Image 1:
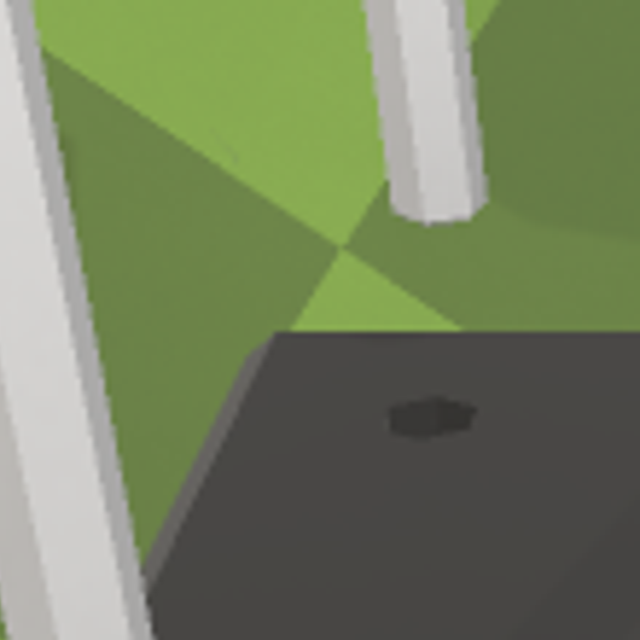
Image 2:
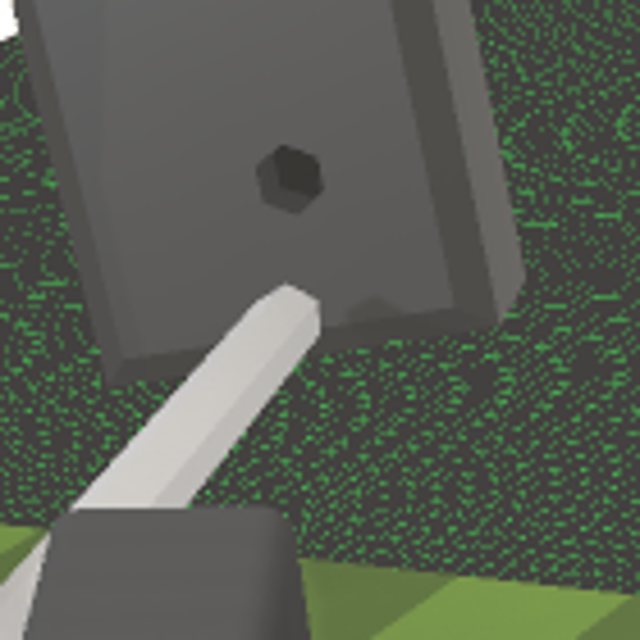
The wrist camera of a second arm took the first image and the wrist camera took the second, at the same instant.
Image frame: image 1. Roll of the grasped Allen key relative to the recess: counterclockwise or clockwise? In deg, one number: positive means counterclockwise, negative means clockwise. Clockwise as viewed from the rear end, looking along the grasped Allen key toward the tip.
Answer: -10
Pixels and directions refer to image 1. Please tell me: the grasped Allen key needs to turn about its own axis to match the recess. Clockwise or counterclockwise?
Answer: counterclockwise
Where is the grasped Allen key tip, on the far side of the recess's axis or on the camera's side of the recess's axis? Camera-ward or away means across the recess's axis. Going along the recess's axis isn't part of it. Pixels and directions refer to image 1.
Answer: far side
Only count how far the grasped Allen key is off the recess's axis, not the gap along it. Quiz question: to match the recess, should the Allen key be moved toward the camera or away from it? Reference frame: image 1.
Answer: Toward it
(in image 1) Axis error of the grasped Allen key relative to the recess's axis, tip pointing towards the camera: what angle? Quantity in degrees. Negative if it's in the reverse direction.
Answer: 0
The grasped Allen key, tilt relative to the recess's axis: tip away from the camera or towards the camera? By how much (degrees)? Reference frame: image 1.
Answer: 0°
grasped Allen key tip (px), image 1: (440, 210)
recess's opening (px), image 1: (427, 418)
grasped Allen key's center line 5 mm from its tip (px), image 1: (427, 104)
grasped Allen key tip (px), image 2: (289, 316)
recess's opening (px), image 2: (290, 180)
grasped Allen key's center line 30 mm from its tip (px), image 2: (177, 450)
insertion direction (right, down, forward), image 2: [0.07, -0.31, 0.95]
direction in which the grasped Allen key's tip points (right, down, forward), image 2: [0.07, -0.31, 0.95]
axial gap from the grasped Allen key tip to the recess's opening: 7 mm
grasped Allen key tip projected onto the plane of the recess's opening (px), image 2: (311, 291)
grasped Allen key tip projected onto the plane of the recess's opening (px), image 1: (459, 352)
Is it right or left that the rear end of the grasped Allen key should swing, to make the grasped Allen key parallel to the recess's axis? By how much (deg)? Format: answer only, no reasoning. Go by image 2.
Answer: 0°
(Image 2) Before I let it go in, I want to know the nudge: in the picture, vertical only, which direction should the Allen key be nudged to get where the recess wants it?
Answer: Up
